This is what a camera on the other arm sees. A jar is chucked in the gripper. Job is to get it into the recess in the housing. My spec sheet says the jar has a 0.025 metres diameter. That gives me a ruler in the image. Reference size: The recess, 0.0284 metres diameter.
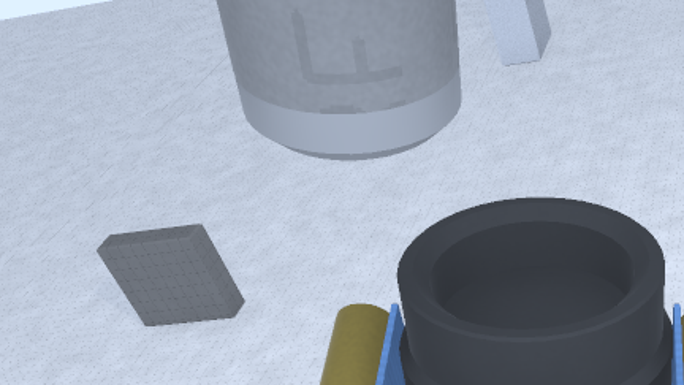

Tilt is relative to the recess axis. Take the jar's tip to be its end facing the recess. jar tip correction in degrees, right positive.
2

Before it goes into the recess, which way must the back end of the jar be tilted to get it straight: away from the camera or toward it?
The back end must be tilted 5° away from the camera.

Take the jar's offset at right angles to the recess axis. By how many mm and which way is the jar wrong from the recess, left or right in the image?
19.5 mm left

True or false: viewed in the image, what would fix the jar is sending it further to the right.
True

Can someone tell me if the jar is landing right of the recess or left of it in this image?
It's landing left of it.
